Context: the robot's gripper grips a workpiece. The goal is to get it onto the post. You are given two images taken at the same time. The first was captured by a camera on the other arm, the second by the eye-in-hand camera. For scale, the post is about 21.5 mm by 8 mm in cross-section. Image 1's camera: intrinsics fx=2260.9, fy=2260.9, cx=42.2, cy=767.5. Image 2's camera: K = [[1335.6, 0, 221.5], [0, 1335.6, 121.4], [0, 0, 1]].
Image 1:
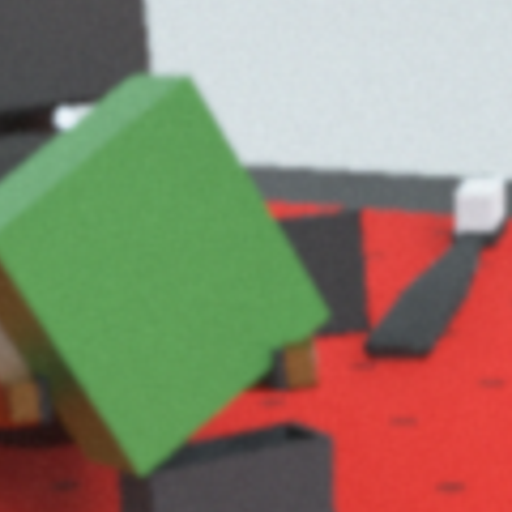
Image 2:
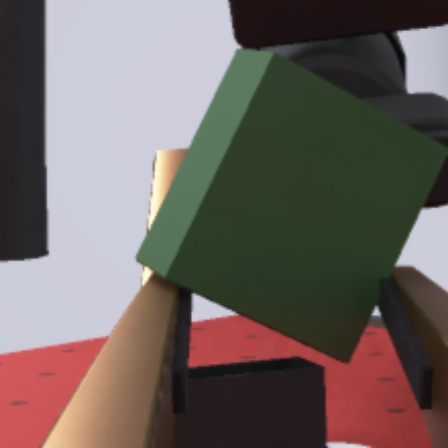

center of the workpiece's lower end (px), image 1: (208, 390)
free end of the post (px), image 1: (224, 445)
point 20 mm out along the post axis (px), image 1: (215, 253)
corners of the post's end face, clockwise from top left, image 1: (115, 456), (294, 419), (333, 434), (151, 474)
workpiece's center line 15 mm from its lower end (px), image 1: (134, 270)
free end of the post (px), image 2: (227, 369)
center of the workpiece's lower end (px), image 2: (240, 312)
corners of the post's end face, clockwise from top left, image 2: (131, 372), (298, 356), (324, 366), (150, 384)
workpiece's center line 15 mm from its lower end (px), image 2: (294, 199)
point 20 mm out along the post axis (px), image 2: (222, 201)
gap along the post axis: 6.5 mm
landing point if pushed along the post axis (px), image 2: (241, 366)
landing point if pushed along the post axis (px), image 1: (212, 452)

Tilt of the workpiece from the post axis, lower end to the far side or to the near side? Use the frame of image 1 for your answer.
far side

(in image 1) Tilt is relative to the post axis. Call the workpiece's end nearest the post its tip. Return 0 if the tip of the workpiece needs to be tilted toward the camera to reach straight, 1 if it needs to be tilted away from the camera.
0

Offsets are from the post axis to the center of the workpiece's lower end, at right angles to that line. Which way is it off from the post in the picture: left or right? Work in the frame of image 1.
Left

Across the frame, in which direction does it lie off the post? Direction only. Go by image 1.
left

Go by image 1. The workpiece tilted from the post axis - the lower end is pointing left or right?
right

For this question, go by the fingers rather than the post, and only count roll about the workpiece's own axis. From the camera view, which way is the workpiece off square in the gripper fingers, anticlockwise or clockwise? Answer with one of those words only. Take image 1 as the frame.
anticlockwise

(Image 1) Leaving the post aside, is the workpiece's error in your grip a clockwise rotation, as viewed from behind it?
No

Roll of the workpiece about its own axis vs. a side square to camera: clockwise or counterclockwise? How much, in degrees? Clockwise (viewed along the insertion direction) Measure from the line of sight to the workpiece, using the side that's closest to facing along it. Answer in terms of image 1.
20° counterclockwise

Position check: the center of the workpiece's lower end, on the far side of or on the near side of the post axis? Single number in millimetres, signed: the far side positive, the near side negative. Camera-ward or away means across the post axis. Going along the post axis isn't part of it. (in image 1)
-2.1

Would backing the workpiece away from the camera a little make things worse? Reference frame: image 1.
No

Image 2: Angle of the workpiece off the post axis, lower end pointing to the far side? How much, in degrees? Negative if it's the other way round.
-5

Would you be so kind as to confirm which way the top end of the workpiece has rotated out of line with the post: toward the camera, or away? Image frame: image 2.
Away
